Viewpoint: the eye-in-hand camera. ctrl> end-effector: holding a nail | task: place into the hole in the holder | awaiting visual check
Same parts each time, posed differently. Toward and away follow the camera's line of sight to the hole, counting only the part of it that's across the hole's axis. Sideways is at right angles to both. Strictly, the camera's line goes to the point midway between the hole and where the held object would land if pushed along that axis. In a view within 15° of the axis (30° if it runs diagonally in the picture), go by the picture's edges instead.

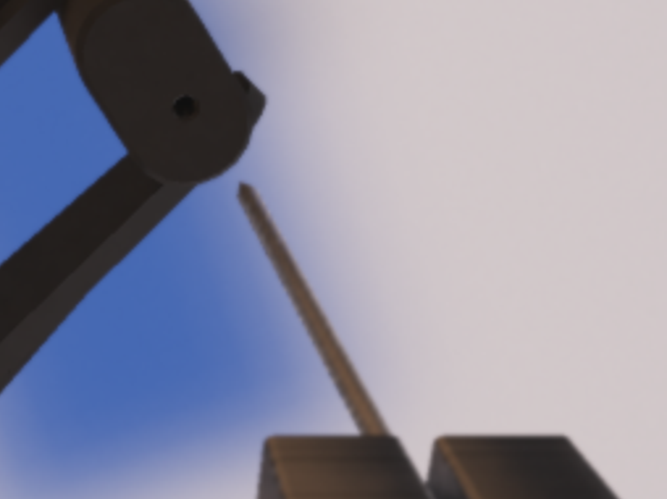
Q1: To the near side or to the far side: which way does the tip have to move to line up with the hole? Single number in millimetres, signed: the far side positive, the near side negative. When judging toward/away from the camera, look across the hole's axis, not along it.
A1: 3.1
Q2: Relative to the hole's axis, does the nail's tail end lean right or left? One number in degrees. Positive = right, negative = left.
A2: 0
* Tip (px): (240, 182)
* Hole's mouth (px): (185, 108)
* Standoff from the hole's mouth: 29.6 mm

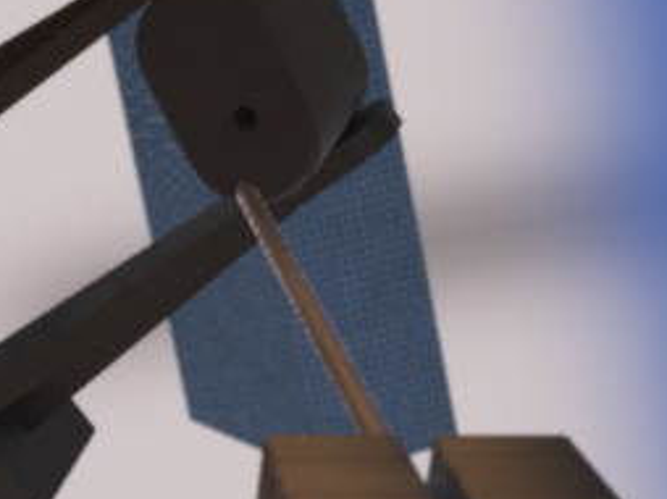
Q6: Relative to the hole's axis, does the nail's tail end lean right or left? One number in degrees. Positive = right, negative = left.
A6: 27
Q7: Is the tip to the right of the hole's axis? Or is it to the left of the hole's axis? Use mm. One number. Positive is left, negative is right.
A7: -4.2
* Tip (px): (240, 182)
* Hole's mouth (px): (243, 119)
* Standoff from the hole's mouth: 16.3 mm

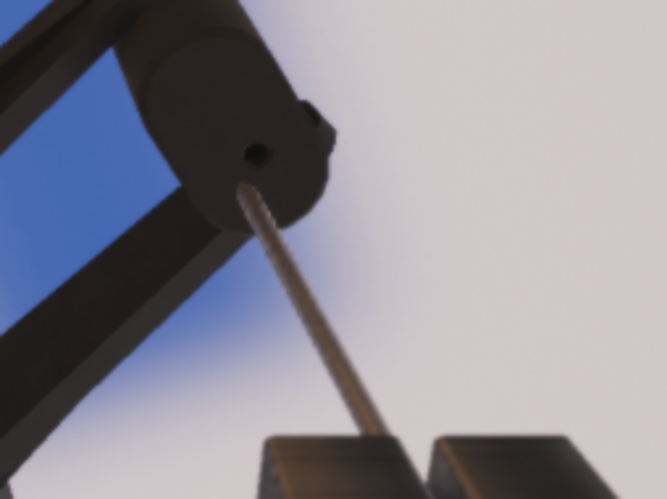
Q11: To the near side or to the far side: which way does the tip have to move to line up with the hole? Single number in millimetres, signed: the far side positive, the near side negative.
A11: 4.9
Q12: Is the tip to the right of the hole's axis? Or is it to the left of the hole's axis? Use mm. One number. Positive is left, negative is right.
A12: 2.5
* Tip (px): (240, 182)
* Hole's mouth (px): (257, 155)
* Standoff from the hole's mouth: 12.5 mm

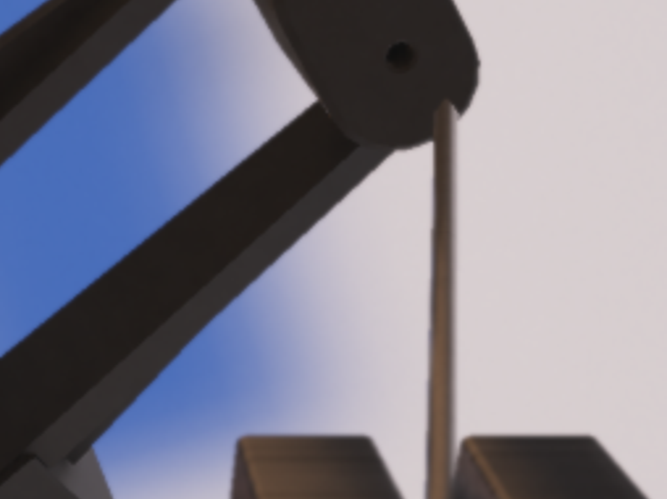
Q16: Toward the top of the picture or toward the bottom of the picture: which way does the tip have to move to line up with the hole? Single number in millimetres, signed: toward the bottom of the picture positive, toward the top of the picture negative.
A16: -2.0
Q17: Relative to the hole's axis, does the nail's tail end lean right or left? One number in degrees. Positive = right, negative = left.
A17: -16
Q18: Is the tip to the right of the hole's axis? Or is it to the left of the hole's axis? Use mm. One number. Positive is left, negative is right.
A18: -2.6
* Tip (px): (446, 99)
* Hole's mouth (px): (401, 56)
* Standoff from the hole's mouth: 5.9 mm

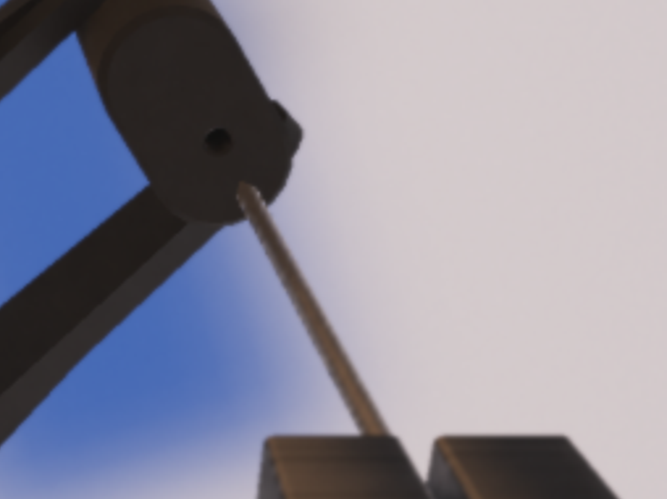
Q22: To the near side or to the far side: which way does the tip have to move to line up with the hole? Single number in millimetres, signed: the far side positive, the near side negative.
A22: 0.0
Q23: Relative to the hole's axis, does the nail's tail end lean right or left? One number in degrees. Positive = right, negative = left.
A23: 0
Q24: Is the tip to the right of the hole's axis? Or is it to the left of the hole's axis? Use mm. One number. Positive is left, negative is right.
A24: 0.0
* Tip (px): (240, 182)
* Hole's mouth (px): (218, 141)
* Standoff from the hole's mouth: 10.7 mm

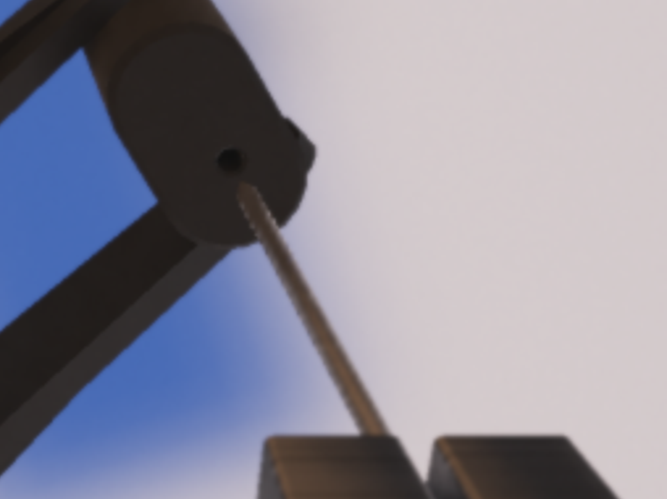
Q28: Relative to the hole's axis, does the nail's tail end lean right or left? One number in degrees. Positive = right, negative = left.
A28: 0
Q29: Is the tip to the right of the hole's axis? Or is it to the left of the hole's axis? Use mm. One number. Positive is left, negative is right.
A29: 0.1
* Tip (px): (240, 182)
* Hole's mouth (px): (230, 161)
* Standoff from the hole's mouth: 5.3 mm

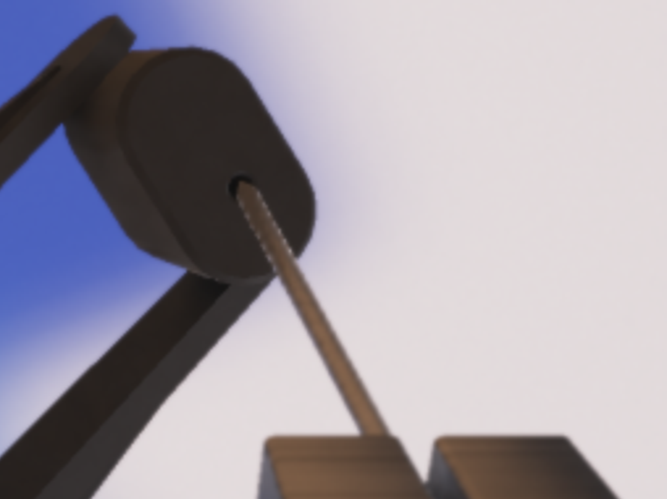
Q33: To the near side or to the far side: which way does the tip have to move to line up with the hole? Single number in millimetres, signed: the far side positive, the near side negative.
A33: 2.3
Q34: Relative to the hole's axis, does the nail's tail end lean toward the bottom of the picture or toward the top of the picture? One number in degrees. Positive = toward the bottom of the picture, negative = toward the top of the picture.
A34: 20
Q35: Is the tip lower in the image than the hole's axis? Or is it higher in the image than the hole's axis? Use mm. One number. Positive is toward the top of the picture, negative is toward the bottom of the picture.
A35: 0.4
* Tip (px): (240, 182)
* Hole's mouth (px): (242, 187)
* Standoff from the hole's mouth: 6.0 mm

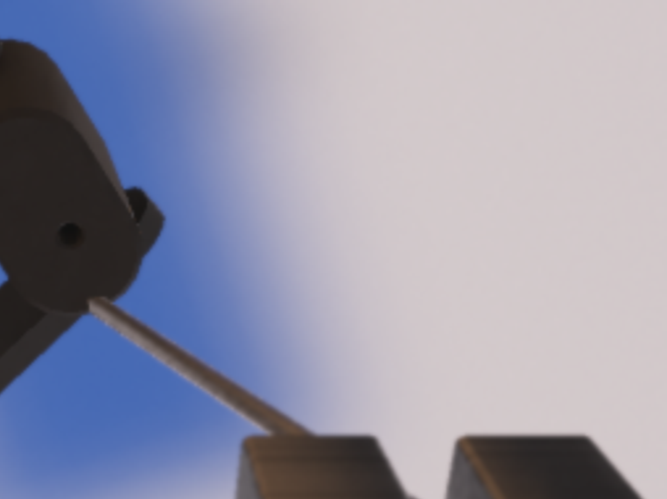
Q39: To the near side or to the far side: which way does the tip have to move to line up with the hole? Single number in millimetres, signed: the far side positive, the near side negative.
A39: -0.1
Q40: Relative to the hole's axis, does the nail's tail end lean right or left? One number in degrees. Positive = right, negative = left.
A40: 16
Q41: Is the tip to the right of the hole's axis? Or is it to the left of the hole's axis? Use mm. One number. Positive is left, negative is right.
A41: 0.0
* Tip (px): (88, 299)
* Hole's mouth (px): (70, 235)
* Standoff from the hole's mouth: 15.0 mm
